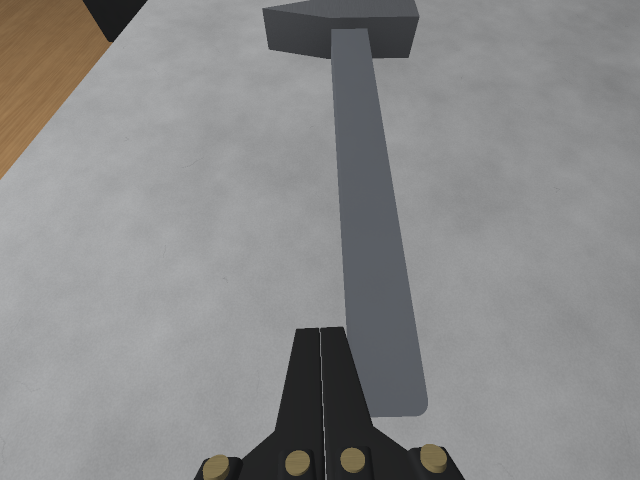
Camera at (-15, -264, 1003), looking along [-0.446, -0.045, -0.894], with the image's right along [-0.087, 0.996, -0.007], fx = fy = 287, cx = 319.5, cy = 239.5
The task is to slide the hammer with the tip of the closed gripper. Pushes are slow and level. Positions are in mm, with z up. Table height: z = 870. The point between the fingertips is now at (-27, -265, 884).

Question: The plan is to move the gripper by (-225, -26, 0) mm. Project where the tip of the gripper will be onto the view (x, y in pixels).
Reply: (311, 25)

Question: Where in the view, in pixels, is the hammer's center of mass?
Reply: (353, 41)

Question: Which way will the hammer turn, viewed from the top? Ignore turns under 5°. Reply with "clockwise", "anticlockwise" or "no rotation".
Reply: clockwise
